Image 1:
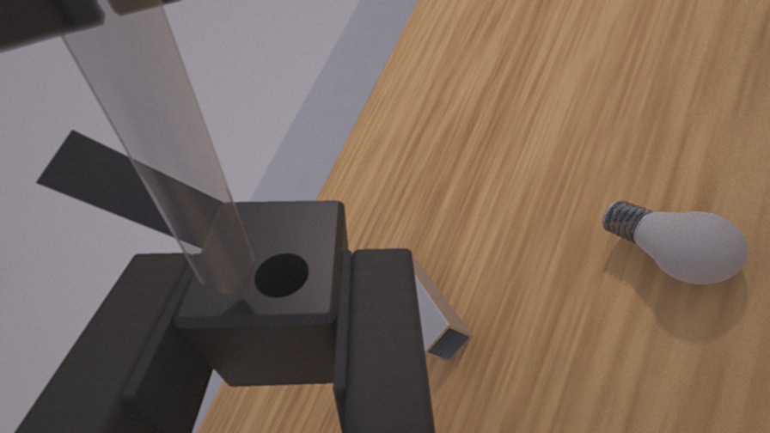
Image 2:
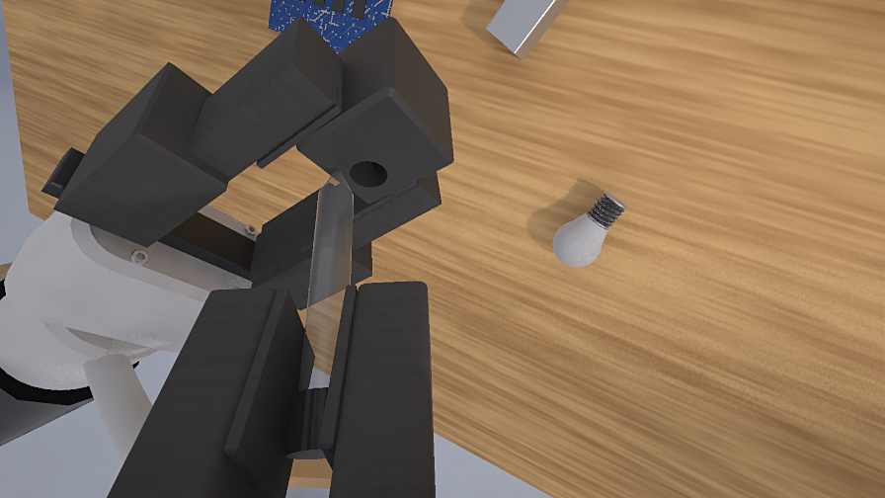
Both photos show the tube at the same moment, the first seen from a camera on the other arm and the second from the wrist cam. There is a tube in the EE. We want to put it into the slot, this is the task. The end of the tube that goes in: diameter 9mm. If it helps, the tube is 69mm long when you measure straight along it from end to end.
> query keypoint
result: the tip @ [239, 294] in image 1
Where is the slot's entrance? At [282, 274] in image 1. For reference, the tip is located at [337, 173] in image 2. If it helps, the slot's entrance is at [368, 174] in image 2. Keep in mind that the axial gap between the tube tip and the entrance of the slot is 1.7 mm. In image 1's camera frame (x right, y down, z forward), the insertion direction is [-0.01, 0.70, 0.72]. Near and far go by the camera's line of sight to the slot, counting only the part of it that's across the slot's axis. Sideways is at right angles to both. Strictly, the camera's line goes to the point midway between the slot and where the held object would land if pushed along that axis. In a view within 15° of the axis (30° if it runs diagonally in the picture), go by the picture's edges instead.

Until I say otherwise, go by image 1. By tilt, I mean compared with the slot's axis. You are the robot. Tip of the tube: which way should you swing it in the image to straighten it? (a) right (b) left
a
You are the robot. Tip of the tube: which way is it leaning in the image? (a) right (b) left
b
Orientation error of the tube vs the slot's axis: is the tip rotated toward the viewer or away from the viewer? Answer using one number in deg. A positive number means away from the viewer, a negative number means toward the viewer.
-2
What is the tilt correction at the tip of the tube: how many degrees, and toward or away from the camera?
2° away from the camera
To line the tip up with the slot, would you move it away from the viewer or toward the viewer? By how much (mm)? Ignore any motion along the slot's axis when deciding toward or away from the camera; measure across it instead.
1.5 mm away
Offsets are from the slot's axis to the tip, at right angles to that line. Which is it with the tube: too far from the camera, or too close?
Too close to the camera, 1.5 mm.
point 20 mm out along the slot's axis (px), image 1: [256, 200]
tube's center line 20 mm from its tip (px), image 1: [202, 214]
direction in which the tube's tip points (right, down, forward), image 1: [-0.02, 0.73, 0.68]
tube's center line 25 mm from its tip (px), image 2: [332, 249]
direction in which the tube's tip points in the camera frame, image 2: [-0.10, -0.82, 0.56]
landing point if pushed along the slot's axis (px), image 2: [338, 169]
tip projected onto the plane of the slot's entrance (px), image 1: [242, 299]
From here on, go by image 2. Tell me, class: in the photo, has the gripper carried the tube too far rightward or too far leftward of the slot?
It has carried it too far leftward.
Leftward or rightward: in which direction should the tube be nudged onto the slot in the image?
Rightward
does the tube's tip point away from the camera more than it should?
yes
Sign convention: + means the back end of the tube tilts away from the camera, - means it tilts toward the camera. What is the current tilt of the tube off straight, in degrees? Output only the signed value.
-2
